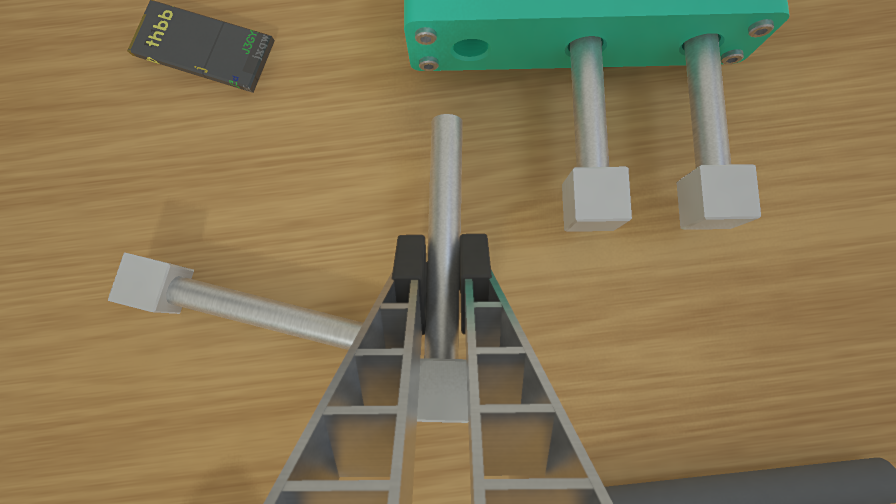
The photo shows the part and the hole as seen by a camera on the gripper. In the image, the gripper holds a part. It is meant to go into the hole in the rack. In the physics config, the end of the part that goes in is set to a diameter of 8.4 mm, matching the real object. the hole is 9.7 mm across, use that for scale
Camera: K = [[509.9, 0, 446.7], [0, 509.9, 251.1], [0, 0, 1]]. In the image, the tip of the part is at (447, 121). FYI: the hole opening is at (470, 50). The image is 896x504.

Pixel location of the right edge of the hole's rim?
(488, 49)

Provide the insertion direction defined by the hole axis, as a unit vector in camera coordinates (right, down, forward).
[-0.01, -0.99, 0.15]

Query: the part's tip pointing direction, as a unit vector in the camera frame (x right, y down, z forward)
[0.02, -0.98, 0.22]

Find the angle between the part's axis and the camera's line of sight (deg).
63°

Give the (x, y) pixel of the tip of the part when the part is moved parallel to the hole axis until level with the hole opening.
(446, 50)

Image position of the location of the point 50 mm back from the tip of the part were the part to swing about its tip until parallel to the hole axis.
(449, 305)

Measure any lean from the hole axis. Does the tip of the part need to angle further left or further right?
Further left

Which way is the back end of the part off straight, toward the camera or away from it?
Toward the camera, by 4°.

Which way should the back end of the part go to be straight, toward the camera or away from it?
Away from the camera, by 4°.

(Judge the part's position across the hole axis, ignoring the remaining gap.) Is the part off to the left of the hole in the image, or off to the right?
It's off to the left.

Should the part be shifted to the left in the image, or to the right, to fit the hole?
It should be shifted to the right.
